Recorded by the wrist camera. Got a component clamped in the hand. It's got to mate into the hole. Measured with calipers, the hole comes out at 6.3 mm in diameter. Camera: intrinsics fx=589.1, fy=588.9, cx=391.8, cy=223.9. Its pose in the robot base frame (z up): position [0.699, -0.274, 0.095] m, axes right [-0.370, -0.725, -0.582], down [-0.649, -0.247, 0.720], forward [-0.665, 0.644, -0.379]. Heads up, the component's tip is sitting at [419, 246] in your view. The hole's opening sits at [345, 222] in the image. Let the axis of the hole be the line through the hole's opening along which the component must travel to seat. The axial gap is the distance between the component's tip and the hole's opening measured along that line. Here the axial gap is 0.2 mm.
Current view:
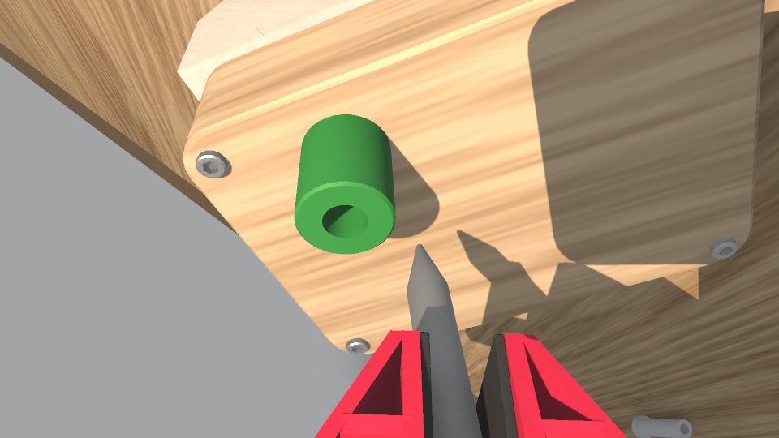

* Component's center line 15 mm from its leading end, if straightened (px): [428, 334]
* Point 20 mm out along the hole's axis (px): [343, 347]

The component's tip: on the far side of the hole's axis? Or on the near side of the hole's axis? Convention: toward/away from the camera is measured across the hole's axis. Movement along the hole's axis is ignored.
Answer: Far side

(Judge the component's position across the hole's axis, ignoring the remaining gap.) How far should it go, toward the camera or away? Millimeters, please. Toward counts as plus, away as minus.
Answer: +5.3 mm
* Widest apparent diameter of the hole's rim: 46 px
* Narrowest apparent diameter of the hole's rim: 33 px
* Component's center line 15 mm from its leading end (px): [435, 329]

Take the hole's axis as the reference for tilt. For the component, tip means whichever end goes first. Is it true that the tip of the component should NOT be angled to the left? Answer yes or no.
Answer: yes

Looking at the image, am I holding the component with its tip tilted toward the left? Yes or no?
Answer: Yes

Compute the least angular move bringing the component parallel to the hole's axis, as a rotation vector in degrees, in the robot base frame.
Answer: [-4, -1, -1]

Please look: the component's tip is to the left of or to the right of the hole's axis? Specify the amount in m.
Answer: 0.0101 m right

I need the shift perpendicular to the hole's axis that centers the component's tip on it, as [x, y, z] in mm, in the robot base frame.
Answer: [8.5, 5.7, 5.1]
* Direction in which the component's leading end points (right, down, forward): [-0.09, -0.66, 0.75]

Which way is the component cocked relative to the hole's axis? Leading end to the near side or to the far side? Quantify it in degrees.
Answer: 3.0° to the far side

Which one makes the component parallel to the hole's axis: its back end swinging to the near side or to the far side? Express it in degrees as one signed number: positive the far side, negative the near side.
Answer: 3.0
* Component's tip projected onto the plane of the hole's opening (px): [419, 245]
